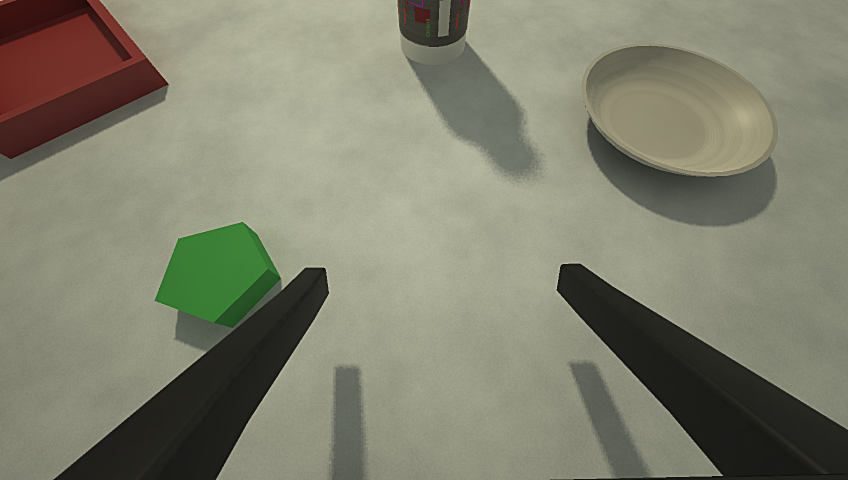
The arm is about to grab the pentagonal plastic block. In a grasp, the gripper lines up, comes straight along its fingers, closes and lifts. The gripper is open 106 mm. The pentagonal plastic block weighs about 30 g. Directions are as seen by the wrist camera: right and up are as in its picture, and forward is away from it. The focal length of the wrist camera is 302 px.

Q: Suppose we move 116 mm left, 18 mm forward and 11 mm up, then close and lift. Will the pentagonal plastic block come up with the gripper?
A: No
